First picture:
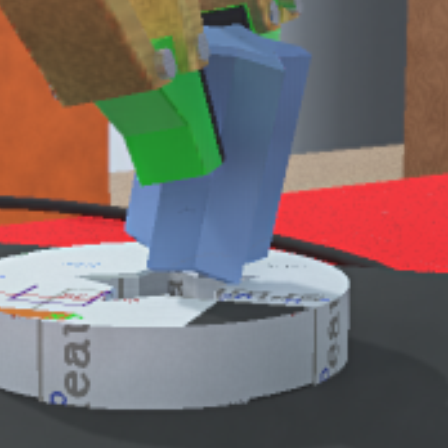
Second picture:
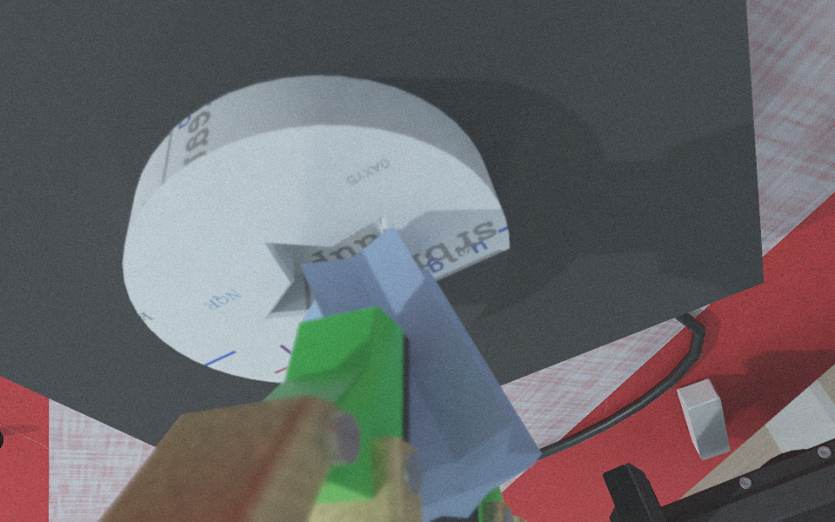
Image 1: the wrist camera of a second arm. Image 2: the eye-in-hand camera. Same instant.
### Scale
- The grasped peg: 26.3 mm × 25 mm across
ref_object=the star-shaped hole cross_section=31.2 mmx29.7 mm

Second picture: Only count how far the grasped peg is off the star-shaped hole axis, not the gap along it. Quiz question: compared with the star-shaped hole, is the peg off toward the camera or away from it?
Toward it

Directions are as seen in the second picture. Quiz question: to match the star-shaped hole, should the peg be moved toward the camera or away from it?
Away from it

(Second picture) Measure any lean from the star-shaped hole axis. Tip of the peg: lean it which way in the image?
Right

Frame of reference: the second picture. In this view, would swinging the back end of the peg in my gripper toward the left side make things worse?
No

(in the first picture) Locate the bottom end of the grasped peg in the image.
[194, 258]

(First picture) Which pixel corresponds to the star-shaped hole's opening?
[166, 282]

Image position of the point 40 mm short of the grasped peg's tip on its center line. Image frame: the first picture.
[237, 42]

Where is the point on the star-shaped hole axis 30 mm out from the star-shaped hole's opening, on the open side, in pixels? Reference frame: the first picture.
[166, 113]

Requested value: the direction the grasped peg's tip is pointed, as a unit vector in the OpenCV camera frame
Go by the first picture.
[-0.22, 0.92, 0.33]

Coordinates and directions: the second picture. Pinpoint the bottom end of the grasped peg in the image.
[357, 281]

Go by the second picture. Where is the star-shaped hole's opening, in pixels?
[344, 281]

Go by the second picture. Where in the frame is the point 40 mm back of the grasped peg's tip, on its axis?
[460, 486]

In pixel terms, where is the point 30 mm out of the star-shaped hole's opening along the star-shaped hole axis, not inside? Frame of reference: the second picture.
[361, 430]

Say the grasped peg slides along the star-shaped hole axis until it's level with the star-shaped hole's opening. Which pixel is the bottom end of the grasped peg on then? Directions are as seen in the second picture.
[355, 264]

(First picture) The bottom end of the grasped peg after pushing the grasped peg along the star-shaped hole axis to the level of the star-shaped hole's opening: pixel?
[194, 280]

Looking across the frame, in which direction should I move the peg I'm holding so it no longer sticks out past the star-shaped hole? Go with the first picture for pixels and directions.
To the left.

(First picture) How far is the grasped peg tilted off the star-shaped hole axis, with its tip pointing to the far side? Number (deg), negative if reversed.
10.2

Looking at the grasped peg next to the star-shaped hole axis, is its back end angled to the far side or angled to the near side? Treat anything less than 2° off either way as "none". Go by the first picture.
near side
